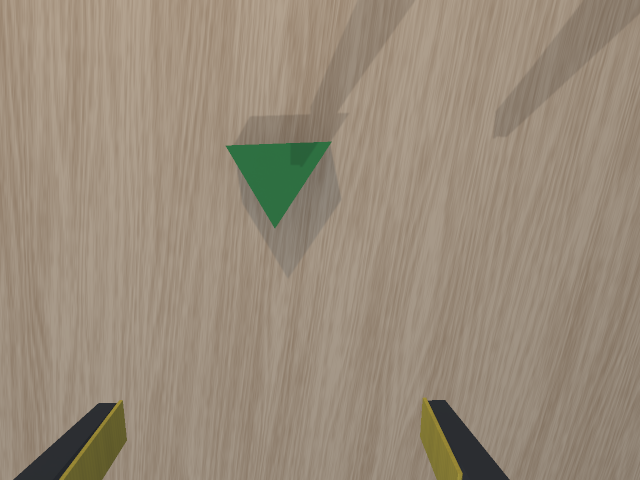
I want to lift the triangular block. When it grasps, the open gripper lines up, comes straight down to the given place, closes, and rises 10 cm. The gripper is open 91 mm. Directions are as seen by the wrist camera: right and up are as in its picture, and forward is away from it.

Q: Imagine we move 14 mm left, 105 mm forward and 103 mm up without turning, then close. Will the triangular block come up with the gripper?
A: Yes.

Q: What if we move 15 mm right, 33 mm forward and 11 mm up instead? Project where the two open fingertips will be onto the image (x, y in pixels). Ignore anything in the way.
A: (204, 352) and (437, 351)

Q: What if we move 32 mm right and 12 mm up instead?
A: (229, 381) and (523, 379)

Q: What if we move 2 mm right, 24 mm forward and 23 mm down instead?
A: (162, 452) and (410, 449)

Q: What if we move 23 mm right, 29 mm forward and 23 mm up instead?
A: (224, 325) and (462, 324)
